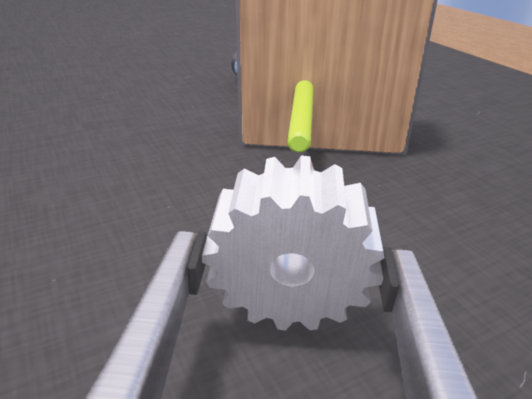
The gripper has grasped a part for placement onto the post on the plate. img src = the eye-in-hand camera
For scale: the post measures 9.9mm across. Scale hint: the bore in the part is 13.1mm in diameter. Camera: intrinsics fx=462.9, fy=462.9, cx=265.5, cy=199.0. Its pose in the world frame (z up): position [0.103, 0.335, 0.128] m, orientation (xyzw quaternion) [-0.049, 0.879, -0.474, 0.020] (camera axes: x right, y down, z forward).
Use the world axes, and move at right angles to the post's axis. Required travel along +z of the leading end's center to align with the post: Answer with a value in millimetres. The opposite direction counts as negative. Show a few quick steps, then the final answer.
Move right ≈ -1.2 mm, along [-1.00, 0.00, -0.04]
Move to the far side ≈ -2.9 mm, along [0.04, 0.00, -1.00]
z: -1.2 × -0.04 + -2.9 × -1.0 = 2.9 mm
So: 2.9

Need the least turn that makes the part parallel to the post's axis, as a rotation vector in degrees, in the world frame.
[1, 0, -2]

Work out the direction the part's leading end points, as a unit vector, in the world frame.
[0.03, -1.00, 0.02]

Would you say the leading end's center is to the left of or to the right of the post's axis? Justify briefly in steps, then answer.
Leading end at [294, 226], post at [298, 143]
Gap along the axis ≈ 55.8 mm
Pushed straight on, it lands at [301, 149]
Its miss has a component of 2.8 px right
Scale that way ≈ 2.32 px/mm
Offset = 2.8 / 2.32 = 1.2 mm
So: Right

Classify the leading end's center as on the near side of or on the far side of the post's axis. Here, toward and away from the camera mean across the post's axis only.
Far side
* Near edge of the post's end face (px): [299, 135]
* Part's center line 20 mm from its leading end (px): [292, 267]
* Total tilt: 2°
